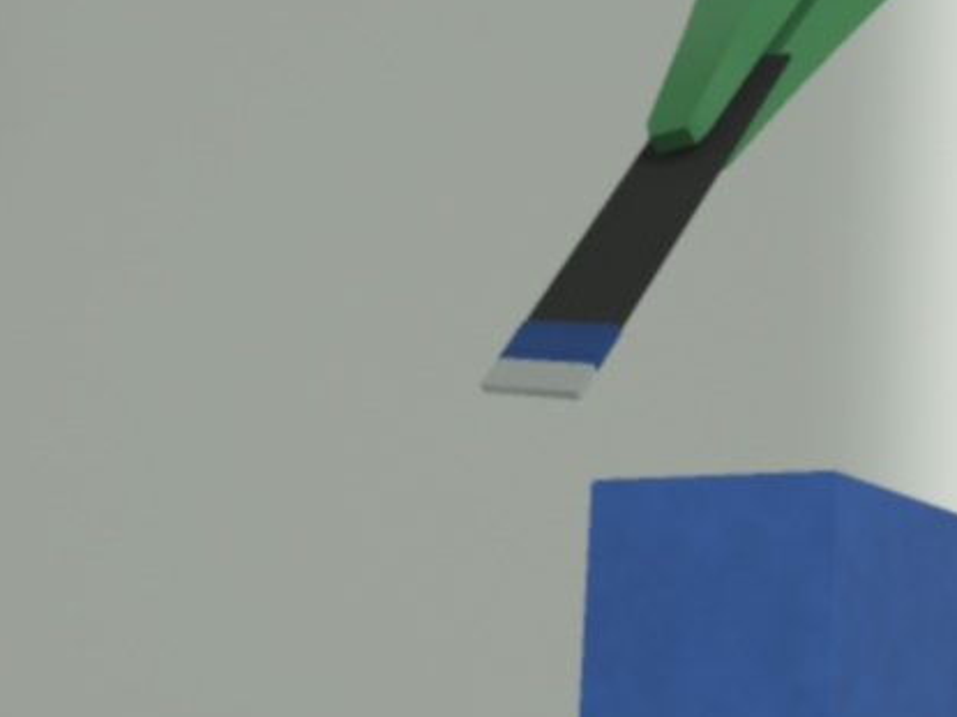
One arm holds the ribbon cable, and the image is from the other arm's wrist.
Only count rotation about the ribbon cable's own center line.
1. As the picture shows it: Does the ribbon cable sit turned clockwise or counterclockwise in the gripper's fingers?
Clockwise

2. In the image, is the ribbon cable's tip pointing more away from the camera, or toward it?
Toward

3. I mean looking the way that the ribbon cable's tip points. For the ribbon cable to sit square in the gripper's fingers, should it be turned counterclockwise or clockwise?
Clockwise
